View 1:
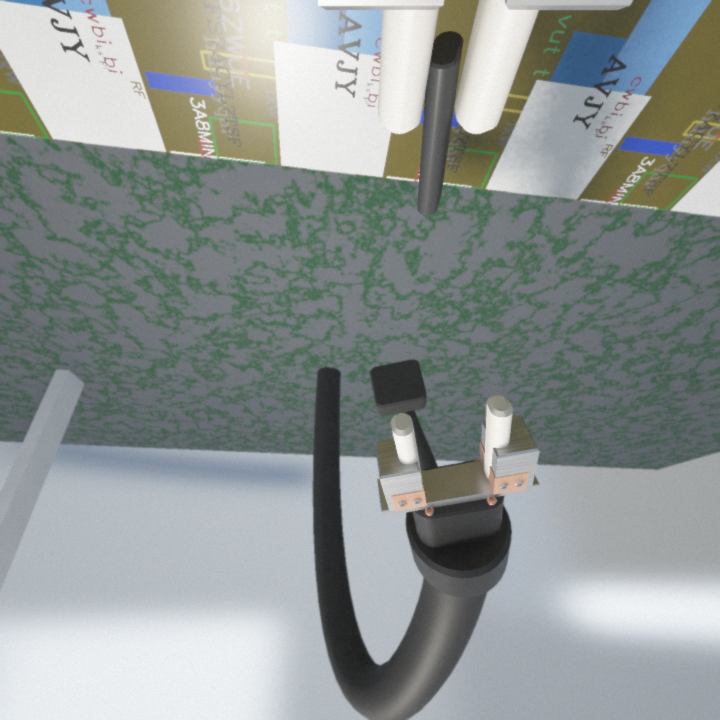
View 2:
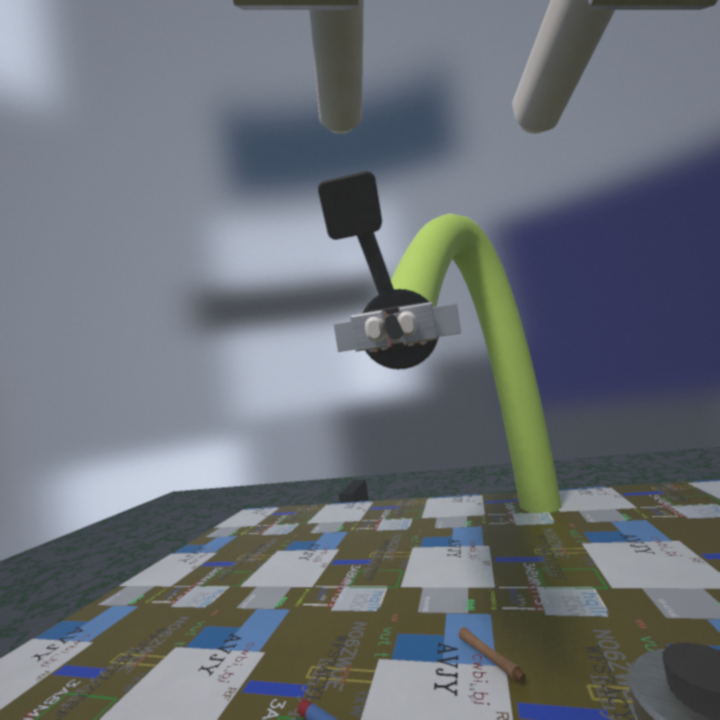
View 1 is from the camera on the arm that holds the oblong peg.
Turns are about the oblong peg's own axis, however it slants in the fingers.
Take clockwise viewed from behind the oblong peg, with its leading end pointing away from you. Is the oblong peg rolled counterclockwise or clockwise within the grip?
Clockwise
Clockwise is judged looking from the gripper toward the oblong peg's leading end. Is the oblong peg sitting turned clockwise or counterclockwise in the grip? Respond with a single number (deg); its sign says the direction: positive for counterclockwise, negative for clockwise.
-16
